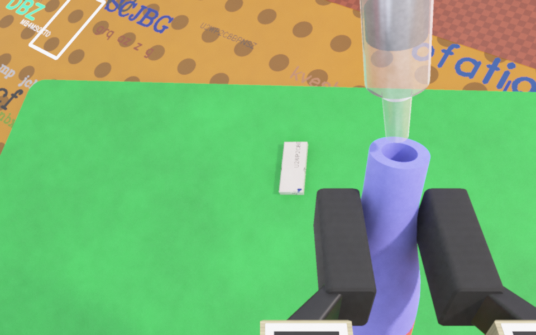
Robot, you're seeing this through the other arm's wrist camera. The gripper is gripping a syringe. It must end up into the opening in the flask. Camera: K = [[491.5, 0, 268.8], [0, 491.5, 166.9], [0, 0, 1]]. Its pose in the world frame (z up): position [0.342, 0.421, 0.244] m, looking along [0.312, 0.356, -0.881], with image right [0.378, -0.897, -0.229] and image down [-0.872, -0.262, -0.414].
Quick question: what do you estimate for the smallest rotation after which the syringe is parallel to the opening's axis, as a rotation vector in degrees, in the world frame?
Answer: [6, 12, -4]
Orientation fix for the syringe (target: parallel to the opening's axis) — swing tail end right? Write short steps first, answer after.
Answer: Tip at (397, 135)
20 mm back along its center line: (396, 54)
If it were straight, that would be at (414, 46)
The difference has a component of 15.4 px left
At about 5.38 px/mm, that's 15.4 / 5.38 = 2.9 mm
Its tail end leans asin(2.9 / 20) = 8° that way, so its tip points right
So: Yes
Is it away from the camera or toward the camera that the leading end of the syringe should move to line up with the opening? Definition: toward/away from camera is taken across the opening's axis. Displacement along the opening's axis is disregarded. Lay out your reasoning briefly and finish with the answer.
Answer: Tip at (397, 135), opening at (399, 152)
Gap along the axis ≈ 4.8 mm
Pushed straight in, it lands at (393, 154)
Its miss has a component of 3.3 px toward the camera
Scale that way ≈ 2.35 px/mm
Offset = 3.3 / 2.35 = 1.4 mm
So: Away
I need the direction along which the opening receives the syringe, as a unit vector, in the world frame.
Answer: [-0.55, 0.00, -0.84]
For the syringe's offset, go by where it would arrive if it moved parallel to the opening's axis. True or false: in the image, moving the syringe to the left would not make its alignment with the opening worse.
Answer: False
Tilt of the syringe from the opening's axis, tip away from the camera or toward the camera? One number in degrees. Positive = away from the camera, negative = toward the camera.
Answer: 11
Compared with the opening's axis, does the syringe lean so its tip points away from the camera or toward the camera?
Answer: Away
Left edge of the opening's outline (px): (381, 149)
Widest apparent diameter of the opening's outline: 37 px
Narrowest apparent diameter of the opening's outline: 19 px
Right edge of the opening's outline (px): (417, 155)
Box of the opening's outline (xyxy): [381, 142, 417, 162]
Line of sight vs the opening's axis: 59°
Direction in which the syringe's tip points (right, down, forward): [0.18, 0.73, 0.66]
